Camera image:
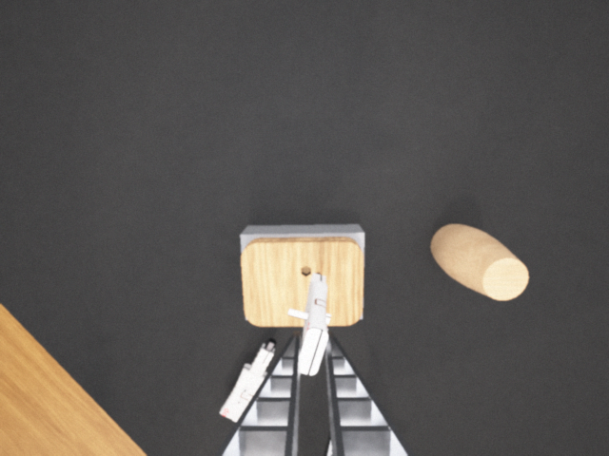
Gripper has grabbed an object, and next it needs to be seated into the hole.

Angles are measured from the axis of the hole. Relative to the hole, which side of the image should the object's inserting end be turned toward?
Left
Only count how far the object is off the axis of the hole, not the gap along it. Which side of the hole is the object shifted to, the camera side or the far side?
The far side, 1.1 mm.
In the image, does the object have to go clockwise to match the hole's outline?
No.
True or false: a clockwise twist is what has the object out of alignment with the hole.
True
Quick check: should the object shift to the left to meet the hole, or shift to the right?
It should shift to the left.
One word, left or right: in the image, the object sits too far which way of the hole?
right
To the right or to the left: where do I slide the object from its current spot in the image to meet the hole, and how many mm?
To the left, 6.9 mm
